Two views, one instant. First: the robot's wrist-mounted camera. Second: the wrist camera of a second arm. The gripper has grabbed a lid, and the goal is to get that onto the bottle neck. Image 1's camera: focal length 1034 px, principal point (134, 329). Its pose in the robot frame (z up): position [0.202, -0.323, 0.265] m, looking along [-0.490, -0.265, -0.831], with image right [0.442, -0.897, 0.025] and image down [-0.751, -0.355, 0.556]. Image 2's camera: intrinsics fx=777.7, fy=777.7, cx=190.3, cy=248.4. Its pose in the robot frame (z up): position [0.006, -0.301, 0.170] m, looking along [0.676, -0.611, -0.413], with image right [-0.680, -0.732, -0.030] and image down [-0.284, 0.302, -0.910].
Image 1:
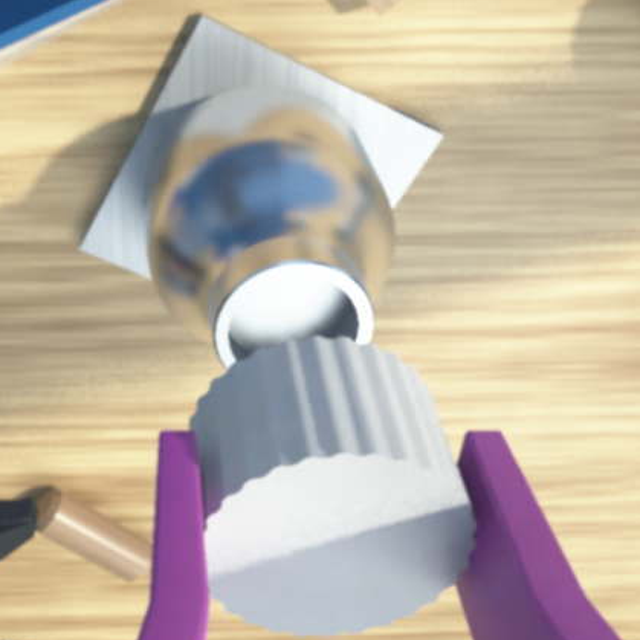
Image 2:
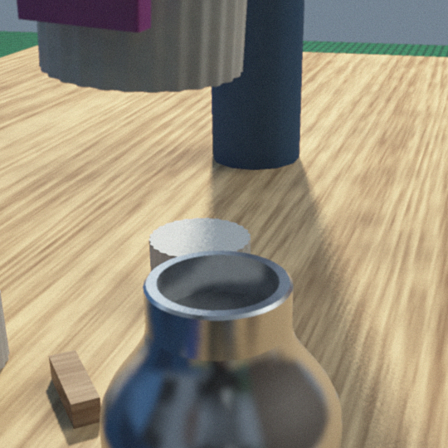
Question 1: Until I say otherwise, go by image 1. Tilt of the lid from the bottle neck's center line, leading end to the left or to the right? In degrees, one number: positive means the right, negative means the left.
2
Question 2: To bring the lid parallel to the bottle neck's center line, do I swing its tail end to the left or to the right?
right
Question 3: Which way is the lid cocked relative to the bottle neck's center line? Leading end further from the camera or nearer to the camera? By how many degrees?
nearer, 4°
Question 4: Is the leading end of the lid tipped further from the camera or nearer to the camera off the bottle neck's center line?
nearer
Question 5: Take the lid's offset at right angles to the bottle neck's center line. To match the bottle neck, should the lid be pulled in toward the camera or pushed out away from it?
Pushed out
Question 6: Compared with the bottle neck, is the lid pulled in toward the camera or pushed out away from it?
Pulled in
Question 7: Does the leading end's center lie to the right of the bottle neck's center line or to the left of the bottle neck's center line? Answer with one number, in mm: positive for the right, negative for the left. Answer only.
-1.8
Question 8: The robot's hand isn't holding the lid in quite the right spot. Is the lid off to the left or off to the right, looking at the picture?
It's off to the left.
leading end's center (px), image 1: (310, 432)
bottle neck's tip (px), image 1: (293, 331)
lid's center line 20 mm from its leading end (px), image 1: (330, 531)
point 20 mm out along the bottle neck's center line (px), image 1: (310, 392)
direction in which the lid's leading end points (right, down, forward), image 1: [-0.01, -0.62, 0.79]
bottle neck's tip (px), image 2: (217, 280)
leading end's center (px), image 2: (141, 65)
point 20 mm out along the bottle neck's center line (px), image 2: (216, 193)
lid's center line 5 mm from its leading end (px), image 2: (141, 39)
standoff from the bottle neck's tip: 46.7 mm
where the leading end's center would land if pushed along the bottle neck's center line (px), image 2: (154, 284)
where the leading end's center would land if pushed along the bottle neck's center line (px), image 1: (269, 278)
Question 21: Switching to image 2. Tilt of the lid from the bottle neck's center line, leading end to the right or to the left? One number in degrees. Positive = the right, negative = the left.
-4
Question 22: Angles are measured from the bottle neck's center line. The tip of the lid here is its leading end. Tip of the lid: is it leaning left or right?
Left.
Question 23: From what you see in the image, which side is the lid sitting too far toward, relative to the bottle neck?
The left
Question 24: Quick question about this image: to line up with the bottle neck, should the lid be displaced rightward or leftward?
It should be displaced rightward.
